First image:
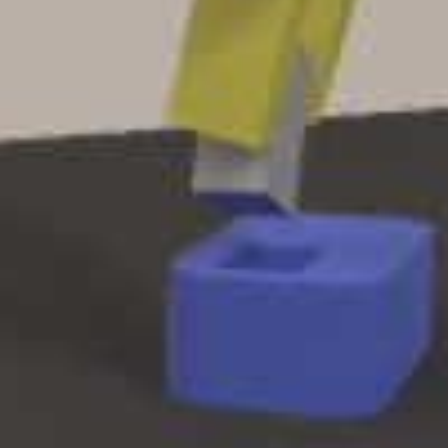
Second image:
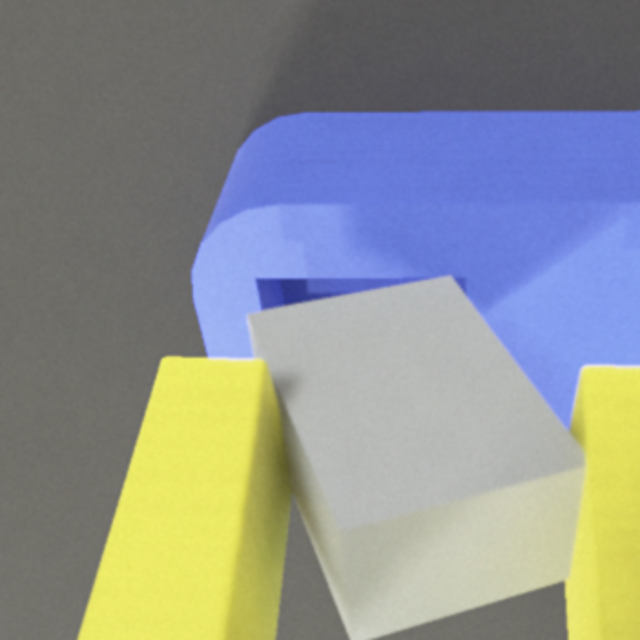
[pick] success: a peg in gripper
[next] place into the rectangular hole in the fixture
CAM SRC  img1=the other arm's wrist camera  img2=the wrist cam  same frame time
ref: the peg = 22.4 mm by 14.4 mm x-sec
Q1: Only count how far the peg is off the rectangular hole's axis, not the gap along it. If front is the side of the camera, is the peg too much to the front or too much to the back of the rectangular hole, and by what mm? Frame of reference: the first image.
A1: Too much to the back, 1.4 mm.
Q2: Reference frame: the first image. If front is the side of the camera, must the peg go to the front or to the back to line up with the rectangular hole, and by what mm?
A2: To the front, 1.4 mm.
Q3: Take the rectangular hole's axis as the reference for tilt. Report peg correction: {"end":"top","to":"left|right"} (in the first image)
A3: {"end":"top","to":"left"}
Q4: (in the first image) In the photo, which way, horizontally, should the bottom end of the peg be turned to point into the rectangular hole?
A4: Right
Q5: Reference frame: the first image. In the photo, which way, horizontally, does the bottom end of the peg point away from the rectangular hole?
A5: Left
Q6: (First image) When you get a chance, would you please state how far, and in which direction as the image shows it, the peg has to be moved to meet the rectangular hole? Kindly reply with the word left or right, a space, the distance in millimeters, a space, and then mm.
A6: right 5.2 mm
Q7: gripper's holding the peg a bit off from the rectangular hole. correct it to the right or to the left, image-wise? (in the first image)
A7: to the right
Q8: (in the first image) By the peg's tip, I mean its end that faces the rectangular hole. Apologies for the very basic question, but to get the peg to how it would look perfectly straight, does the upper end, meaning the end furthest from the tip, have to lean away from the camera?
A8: No
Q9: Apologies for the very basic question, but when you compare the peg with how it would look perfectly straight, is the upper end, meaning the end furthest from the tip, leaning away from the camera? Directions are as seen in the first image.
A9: Yes
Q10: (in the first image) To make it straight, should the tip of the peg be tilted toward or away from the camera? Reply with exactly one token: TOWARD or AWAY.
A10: AWAY
